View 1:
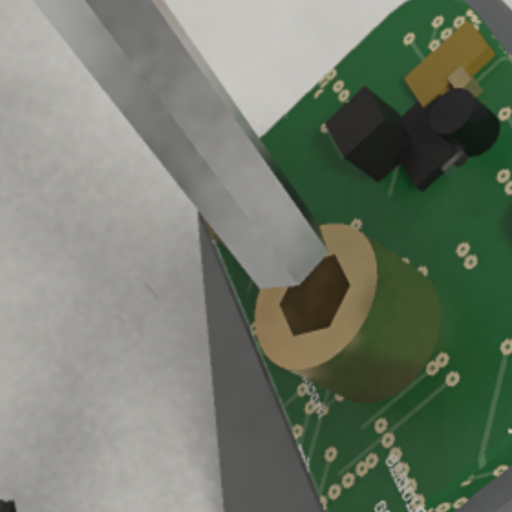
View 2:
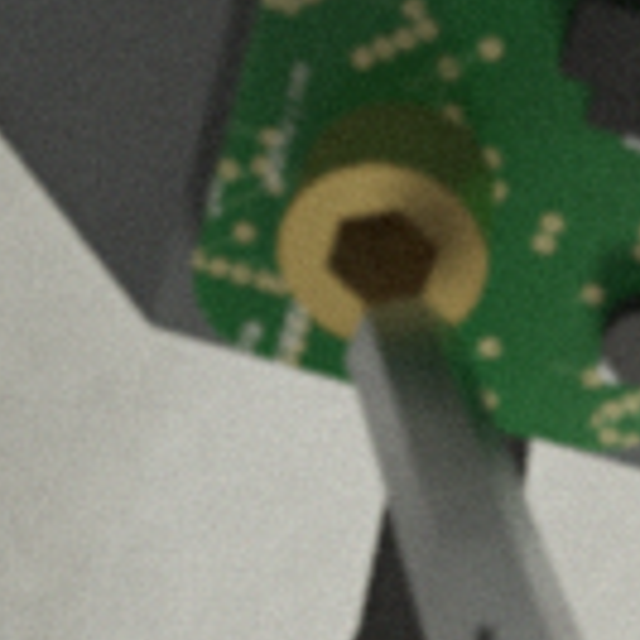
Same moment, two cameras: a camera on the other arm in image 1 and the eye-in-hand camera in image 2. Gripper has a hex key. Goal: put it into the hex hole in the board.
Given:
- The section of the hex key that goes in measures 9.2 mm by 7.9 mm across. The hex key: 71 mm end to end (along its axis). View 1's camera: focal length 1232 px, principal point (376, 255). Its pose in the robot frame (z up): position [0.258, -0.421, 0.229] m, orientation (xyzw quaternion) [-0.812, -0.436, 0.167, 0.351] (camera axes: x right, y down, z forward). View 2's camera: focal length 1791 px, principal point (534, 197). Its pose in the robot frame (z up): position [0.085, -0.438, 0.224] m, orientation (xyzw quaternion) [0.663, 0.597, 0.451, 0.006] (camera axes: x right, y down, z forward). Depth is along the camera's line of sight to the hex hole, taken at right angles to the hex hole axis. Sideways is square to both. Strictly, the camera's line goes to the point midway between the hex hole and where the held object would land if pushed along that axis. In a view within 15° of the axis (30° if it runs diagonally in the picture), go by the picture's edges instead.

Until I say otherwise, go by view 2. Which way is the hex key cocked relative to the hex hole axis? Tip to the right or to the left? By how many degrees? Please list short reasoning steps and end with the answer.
Tip at (401, 340)
30 mm back along its center line: (483, 579)
If it were straight, that would be at (344, 594)
The difference has a component of 131.6 px to the right
At about 15.55 px/mm, that's 131.6 / 15.55 = 8.5 mm
Its back end leans asin(8.5 / 30) = 16° that way, so its tip points to the left
Final answer: 16° left
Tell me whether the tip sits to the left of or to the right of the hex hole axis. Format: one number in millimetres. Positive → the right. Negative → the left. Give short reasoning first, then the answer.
Tip at (401, 340), hex hole at (382, 258)
Gap along the axis ≈ 8.1 mm
Pushed straight in, it lands at (412, 287)
Its miss has a component of 36.6 px to the right
Scale that way ≈ 12.15 px/mm
Offset = 36.6 / 12.15 = 3.0 mm
Final answer: 3.0
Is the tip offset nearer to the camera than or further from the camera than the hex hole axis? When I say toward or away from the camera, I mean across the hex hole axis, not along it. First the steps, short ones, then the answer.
View 2: tip at (401, 340), hex hole at (382, 258)
View 1: tip at (292, 259), hex hole at (314, 295)
Let g be the gap along the axis, d the offset away from view 2's camera, and s the offset to the right in view 2
s ≈ 3.0 mm
In view 2 it looks 5.9 mm out along the axis: 0.52 g + 0.85 d - 0.02 s = 5.9
In view 1 it looks 3.8 mm out along the axis: 0.72 g - 0.64 d - 0.25 s = 3.8
Solving: g = 8.1 mm, d = 2.0 mm
Final answer: Further
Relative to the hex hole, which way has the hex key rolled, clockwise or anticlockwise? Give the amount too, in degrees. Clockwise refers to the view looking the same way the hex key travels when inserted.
4° clockwise
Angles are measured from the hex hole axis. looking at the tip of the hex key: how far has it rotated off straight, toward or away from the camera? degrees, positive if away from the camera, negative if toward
+5°
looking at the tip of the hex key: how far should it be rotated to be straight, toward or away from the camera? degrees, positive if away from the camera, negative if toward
-5°
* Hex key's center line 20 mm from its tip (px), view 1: (193, 125)
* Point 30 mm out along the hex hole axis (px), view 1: (107, 176)
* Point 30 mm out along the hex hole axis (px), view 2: (324, 482)
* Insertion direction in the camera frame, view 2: [0.06, -0.47, 0.88]
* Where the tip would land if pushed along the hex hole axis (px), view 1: (340, 288)
